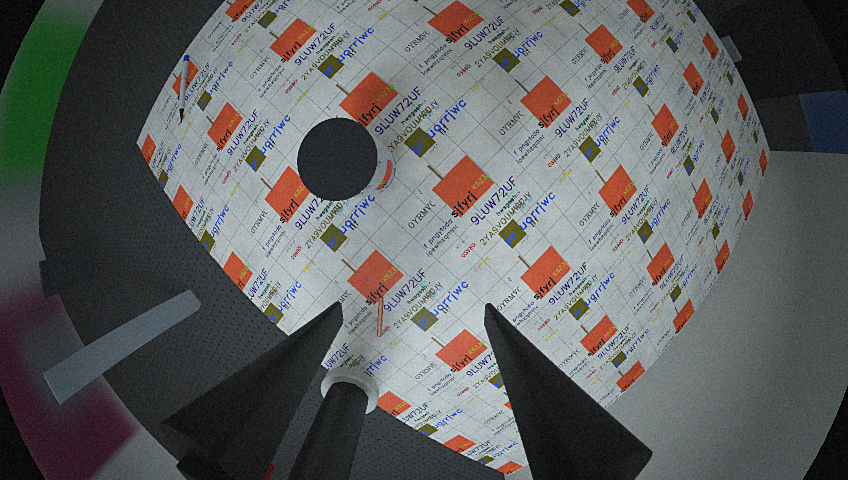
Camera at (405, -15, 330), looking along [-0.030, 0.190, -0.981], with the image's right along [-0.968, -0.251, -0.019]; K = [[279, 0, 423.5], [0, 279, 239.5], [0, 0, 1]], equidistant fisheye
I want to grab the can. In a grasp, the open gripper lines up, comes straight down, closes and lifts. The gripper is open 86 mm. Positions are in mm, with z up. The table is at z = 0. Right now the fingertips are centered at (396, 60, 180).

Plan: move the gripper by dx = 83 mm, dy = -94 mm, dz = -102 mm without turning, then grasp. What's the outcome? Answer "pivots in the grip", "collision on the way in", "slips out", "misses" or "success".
success

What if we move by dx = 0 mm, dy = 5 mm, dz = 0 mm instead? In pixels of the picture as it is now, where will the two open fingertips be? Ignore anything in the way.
(341, 319) and (481, 321)

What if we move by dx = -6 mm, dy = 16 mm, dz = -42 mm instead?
(362, 309) and (474, 310)
